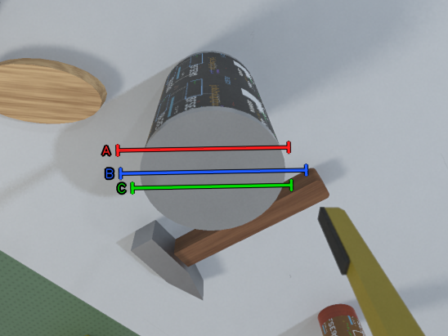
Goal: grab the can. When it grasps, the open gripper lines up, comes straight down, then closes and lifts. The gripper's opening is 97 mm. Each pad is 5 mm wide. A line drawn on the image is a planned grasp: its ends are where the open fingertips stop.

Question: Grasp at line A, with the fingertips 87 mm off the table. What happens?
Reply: It's held firmly, and lifts cleanly.
